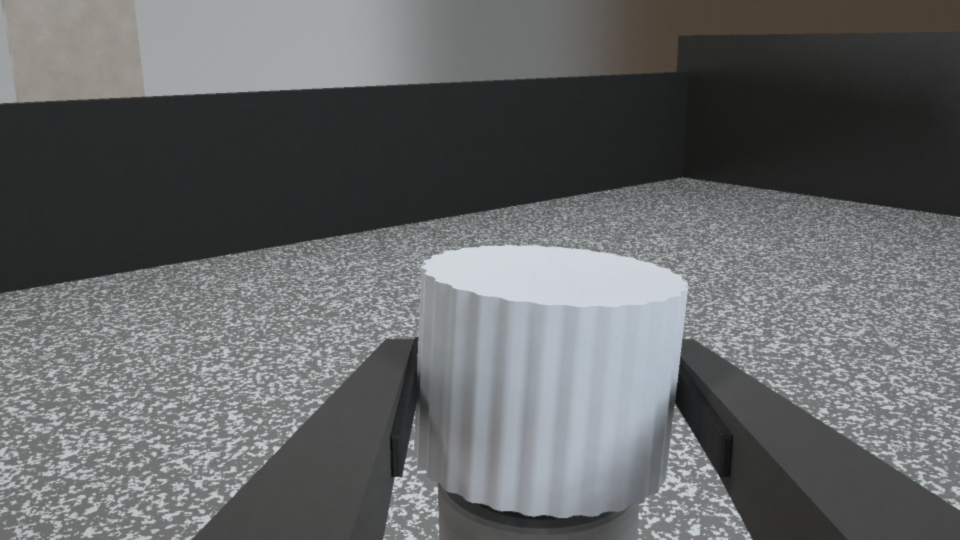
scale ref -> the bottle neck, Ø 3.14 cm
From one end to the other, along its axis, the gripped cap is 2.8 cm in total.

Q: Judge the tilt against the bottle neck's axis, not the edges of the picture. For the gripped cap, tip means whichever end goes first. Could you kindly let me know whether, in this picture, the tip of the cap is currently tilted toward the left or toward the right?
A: The tip is tilted toward the left.
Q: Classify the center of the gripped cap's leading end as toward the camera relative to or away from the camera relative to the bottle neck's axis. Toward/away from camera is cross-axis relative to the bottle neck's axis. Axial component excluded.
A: toward
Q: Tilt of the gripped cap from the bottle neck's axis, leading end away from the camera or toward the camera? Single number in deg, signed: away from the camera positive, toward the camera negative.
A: -3
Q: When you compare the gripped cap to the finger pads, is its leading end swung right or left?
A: left
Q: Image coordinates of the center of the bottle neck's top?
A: (537, 474)
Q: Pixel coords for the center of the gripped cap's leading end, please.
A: (539, 453)
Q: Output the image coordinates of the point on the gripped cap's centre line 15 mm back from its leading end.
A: (546, 358)
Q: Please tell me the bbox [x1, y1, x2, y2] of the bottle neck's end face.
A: [441, 431, 635, 528]
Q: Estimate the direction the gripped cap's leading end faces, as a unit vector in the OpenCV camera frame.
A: [-0.06, 0.97, 0.22]
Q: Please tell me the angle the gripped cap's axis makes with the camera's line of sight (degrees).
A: 65
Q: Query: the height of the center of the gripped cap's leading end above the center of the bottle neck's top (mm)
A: 5.5
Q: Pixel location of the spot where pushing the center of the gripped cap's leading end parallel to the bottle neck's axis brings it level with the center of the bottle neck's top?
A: (539, 486)
